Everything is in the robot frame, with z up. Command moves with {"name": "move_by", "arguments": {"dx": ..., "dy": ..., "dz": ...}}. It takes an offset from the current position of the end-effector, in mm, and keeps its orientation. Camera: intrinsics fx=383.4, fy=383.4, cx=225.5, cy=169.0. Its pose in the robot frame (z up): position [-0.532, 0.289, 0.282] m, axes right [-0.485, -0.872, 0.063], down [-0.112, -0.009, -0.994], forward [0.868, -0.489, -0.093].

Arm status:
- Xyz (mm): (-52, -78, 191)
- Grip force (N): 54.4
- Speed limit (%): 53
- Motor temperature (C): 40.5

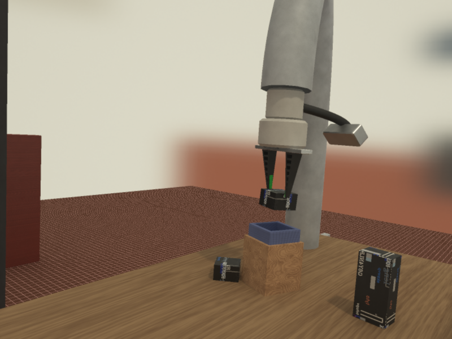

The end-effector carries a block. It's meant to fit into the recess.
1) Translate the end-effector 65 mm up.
{"name": "move_by", "arguments": {"dx": 0, "dy": 0, "dz": 65}}
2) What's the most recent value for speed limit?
53%
